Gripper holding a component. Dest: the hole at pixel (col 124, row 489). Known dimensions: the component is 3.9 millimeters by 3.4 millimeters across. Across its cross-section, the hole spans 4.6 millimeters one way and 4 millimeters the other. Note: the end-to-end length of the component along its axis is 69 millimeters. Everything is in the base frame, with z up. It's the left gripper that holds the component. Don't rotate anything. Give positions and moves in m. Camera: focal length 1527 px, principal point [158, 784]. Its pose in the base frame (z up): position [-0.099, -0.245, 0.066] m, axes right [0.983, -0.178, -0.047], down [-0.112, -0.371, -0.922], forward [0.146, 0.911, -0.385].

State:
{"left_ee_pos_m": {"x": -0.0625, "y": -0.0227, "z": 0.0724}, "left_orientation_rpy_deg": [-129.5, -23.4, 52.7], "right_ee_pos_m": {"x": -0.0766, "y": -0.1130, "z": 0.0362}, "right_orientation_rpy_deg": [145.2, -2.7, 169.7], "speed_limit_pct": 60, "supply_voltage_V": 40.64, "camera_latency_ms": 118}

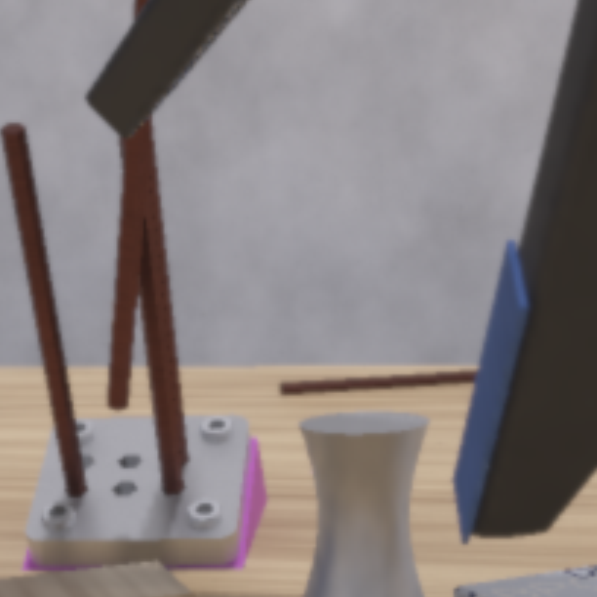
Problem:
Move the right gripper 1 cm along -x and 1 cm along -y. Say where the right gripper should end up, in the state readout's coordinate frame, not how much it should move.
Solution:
{"x": -0.0866, "y": -0.1230, "z": 0.0362}

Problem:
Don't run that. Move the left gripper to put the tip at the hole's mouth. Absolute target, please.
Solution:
{"x": -0.0599, "y": -0.0084, "z": 0.0559}
